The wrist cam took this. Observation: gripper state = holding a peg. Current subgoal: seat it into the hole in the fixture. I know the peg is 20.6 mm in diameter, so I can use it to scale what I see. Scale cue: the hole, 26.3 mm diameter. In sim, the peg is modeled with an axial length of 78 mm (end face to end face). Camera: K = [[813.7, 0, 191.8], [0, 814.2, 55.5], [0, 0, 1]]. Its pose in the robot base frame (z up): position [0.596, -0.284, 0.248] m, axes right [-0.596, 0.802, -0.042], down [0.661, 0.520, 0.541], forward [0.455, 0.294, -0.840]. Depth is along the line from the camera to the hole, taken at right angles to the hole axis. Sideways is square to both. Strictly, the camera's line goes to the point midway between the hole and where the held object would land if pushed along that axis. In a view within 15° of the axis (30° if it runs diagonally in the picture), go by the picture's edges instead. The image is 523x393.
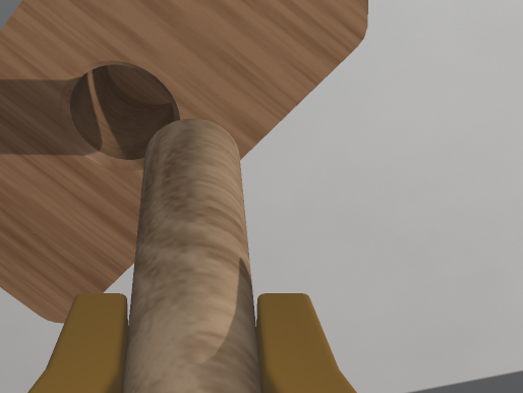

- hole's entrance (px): (119, 117)
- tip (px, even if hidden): (192, 155)
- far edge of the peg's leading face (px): (177, 186)
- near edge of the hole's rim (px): (138, 74)
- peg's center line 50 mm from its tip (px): (192, 323)
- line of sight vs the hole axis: 34 degrees
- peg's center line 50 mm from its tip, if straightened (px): (130, 317)
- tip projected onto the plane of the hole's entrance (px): (205, 121)
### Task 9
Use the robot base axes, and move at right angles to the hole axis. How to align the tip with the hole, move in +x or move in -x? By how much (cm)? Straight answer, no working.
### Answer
+x, 1.40 cm
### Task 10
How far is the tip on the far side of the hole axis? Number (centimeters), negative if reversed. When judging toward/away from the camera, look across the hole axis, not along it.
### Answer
-0.96
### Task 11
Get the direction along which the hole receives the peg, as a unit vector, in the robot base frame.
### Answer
[0.00, 0.20, -0.98]
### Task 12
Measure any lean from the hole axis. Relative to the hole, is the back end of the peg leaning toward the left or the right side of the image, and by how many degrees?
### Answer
Toward the right side, 11 degrees
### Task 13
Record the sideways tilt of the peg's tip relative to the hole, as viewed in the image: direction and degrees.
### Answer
Left, 11°
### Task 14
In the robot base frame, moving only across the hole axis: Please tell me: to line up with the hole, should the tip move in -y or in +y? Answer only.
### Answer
-y
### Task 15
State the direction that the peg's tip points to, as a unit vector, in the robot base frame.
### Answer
[0.12, 0.04, -0.99]
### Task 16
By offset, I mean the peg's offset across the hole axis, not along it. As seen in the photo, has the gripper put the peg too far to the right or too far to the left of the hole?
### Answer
It has put it too far to the right.
